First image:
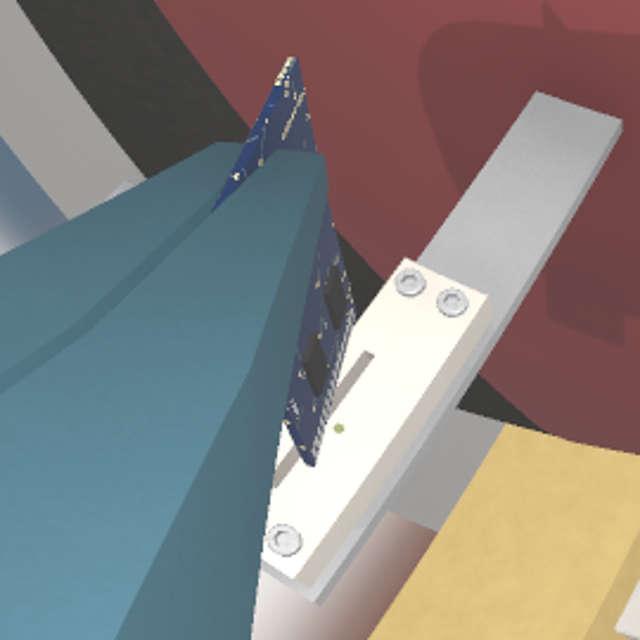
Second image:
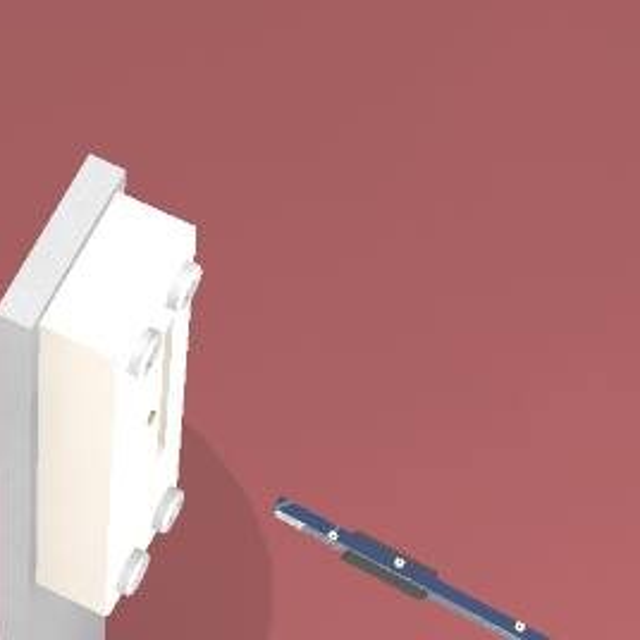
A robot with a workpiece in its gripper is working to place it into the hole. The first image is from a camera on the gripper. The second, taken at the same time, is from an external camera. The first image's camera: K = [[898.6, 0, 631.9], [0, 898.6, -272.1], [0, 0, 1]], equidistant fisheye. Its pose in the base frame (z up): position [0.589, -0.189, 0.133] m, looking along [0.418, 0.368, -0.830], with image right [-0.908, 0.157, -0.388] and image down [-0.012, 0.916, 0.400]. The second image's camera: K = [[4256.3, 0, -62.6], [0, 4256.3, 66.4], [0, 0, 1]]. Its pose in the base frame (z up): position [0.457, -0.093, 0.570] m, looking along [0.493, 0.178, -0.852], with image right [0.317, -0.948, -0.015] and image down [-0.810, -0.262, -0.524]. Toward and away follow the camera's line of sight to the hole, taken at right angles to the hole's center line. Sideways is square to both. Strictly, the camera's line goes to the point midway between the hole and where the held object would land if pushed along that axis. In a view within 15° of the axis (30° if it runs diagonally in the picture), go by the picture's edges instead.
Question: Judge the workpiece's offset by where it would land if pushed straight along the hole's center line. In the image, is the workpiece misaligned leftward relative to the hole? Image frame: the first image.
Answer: No

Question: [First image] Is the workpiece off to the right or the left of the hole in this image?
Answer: The right

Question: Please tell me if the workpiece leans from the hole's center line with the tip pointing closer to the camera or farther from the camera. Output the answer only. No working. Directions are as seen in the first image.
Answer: closer

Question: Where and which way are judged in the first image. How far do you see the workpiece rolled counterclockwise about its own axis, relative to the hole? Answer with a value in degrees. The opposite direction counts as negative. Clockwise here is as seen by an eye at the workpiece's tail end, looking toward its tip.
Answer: 23

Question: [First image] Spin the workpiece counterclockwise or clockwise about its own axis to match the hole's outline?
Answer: clockwise

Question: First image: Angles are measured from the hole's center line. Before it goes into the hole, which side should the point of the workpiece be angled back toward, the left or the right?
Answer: It should be angled back toward the right.
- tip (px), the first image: [332, 385]
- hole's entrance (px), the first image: [321, 418]
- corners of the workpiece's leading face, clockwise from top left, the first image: [348, 311], [356, 312], [315, 467], [305, 465]
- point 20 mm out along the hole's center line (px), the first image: [291, 378]
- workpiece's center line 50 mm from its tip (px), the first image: [270, 197]
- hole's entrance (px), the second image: [165, 391]
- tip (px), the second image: [276, 505]
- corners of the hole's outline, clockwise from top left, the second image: [174, 316], [165, 446], [156, 462], [164, 332]
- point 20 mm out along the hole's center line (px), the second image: [312, 459]
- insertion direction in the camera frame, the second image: [-0.88, -0.40, 0.26]
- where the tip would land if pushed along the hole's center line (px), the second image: [141, 442]
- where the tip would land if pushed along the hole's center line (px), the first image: [357, 421]

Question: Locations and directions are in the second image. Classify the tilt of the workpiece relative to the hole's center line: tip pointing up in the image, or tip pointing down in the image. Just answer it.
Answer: up

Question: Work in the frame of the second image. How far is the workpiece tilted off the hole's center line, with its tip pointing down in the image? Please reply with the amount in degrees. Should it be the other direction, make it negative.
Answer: -3
